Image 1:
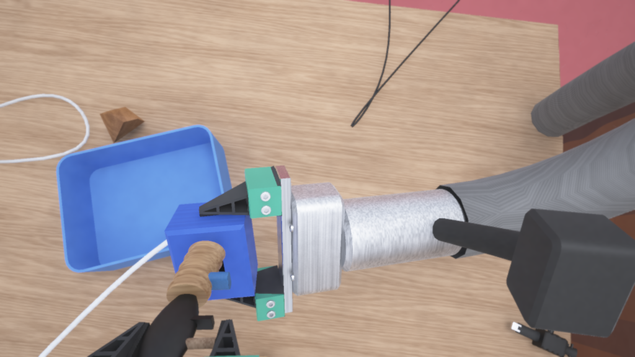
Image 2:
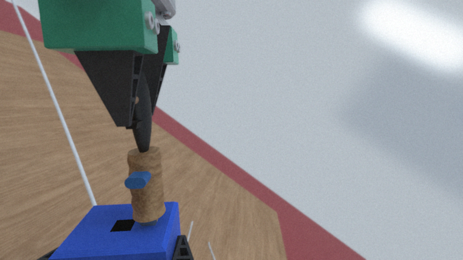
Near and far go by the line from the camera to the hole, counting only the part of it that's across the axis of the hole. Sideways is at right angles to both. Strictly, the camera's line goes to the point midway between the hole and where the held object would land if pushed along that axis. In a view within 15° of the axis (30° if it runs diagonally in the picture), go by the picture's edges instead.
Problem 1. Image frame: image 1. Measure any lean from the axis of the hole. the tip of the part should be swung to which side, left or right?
left
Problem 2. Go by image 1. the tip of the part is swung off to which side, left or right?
right
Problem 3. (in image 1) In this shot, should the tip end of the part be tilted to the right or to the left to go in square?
It should be tilted to the left.
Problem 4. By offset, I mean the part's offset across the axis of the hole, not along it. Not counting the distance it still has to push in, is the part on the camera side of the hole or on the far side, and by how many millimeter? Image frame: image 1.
On the camera side, 11.5 mm.
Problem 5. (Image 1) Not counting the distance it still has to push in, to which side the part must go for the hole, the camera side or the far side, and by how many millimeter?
To the far side, 11.5 mm.
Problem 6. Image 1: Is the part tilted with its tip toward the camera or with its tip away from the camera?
It's tilted 2° with its tip toward the camera.
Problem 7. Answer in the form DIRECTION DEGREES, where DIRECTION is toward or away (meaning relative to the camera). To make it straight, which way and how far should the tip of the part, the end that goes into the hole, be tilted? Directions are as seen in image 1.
away 2
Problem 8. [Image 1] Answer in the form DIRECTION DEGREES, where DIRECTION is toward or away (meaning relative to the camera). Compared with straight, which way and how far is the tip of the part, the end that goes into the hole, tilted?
toward 2
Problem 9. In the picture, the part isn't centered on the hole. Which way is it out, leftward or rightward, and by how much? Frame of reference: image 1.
Leftward, 5.5 mm
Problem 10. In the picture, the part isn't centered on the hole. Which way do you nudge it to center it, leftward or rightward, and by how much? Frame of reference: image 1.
Rightward, 5.5 mm
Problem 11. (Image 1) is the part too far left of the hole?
yes
